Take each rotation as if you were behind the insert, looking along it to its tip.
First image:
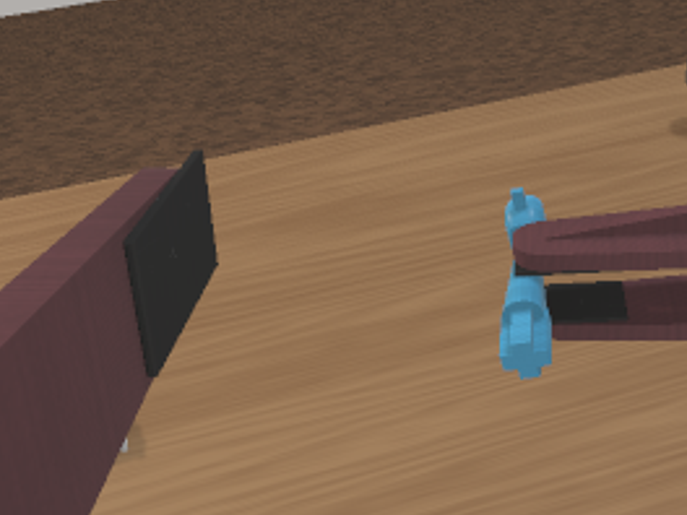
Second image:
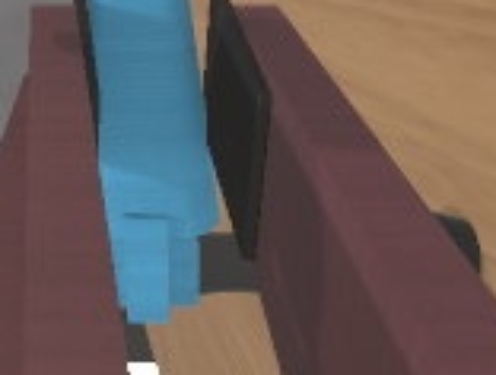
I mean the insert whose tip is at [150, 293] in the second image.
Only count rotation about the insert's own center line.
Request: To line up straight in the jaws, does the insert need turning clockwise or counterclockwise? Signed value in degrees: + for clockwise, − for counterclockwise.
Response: -8
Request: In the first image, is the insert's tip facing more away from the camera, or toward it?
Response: toward
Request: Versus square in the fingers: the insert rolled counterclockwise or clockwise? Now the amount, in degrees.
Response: clockwise, 8°
